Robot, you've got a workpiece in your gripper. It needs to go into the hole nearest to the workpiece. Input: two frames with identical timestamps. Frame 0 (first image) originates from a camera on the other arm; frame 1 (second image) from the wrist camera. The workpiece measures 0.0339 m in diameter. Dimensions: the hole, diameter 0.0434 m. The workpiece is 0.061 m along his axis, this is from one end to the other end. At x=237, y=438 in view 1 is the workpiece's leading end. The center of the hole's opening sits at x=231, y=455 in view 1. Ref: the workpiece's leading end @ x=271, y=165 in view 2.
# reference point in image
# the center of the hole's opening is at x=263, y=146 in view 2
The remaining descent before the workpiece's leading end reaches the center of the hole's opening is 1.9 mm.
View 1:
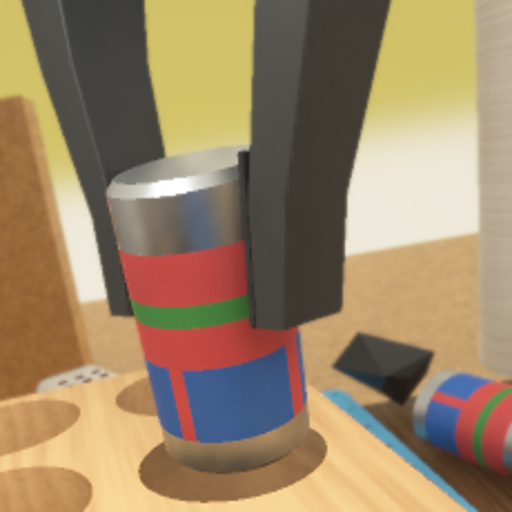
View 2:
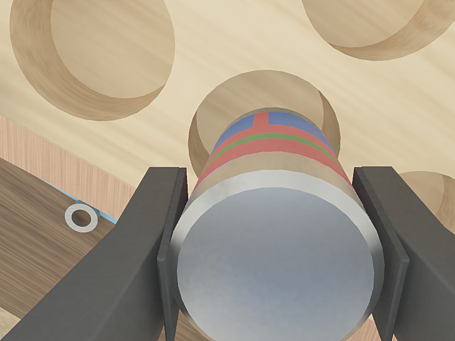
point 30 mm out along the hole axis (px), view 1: x=211, y=328
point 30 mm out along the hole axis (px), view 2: x=270, y=192
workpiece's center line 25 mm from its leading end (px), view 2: x=272, y=196
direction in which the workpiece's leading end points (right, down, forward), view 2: [0.09, -0.30, 0.95]
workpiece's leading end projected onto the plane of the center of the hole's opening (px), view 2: x=271, y=162
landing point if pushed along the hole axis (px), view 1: x=238, y=445
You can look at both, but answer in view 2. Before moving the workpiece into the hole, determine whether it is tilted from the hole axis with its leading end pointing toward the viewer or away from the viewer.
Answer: away
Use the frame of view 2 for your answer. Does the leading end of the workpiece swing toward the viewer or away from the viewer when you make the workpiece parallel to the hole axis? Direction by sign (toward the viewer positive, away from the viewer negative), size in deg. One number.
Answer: 6.2
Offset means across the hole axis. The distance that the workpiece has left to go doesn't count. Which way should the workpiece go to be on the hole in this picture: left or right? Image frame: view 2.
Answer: left
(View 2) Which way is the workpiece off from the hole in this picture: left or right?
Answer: right
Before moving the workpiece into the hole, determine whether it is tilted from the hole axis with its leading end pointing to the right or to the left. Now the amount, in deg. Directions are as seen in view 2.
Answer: right, 2.7°
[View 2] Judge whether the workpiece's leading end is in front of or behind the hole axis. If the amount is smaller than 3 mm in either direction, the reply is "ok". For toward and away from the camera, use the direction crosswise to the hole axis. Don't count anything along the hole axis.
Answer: behind
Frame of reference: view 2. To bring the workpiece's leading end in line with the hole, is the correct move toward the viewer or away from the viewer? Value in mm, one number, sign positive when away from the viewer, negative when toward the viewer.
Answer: -5
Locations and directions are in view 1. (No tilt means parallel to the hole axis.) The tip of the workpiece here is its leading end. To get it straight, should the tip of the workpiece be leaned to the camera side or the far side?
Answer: Lean it 6.6° to the camera side.
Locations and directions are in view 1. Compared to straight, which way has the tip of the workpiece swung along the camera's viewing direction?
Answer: Away from the camera
